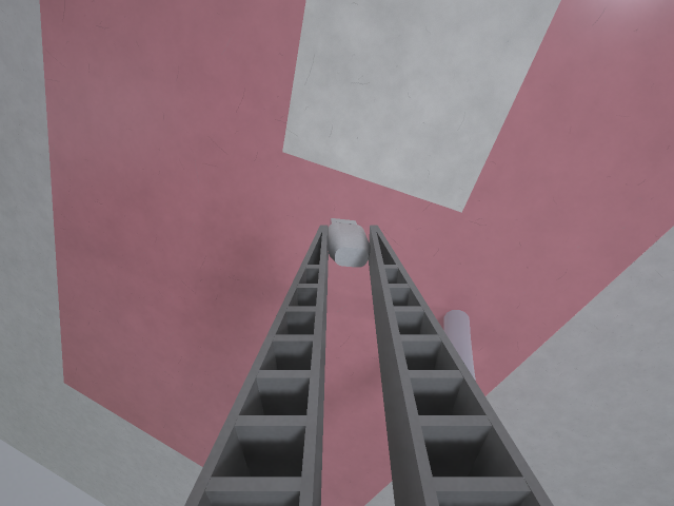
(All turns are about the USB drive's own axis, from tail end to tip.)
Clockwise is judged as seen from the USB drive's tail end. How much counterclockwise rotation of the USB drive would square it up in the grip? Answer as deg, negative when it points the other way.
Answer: 9
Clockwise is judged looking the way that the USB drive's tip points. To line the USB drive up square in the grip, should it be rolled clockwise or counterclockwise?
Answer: Counterclockwise
